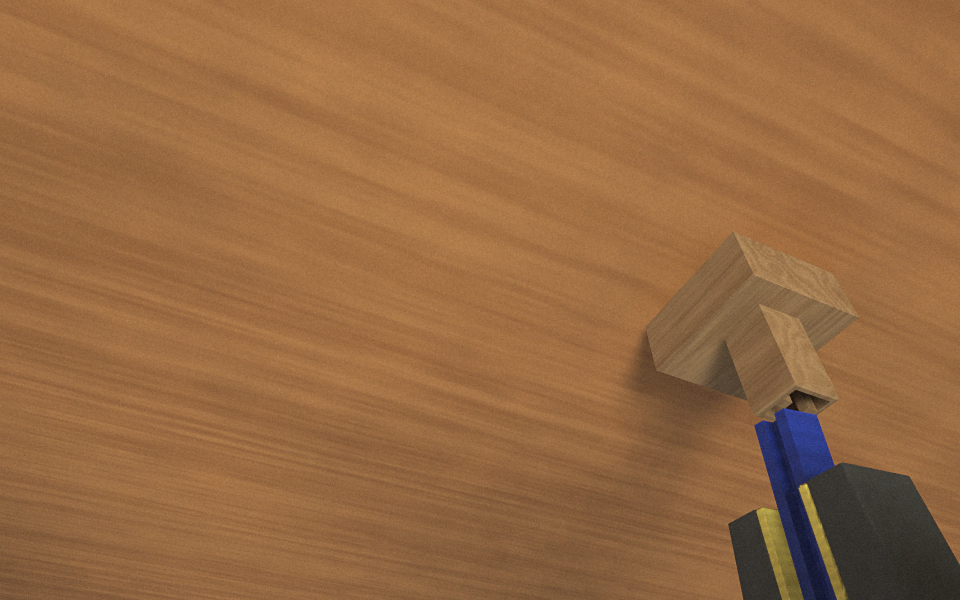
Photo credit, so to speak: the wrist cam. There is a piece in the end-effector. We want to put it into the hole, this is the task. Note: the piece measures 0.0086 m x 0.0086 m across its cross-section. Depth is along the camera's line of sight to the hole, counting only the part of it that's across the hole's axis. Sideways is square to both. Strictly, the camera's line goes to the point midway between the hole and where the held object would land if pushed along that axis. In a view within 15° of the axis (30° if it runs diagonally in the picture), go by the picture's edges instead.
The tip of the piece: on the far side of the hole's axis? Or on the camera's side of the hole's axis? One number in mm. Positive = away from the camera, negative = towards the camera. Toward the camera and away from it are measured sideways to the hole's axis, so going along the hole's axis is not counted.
-4.4
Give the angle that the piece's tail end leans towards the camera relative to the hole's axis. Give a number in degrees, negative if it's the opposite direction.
-9
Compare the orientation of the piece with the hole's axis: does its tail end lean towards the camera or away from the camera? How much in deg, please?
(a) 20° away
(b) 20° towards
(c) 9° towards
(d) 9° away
d
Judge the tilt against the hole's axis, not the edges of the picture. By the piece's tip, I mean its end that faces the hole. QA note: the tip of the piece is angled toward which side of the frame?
Right
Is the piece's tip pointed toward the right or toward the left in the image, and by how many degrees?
Toward the right, 5°
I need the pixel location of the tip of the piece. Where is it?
[784, 420]
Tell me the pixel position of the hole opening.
[796, 408]
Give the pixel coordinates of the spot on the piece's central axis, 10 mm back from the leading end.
[799, 466]
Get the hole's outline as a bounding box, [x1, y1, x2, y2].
[766, 390, 826, 425]
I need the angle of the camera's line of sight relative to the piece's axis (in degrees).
67°
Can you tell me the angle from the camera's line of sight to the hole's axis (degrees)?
57°
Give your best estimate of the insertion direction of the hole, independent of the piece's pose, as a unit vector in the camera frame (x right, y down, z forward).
[0.01, -0.69, 0.73]
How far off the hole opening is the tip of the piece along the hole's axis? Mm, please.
4.8 mm
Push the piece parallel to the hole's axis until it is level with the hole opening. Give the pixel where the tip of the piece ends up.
[777, 401]
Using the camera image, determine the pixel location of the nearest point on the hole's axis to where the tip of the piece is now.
[804, 426]
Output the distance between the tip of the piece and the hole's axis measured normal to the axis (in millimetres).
5.4 mm
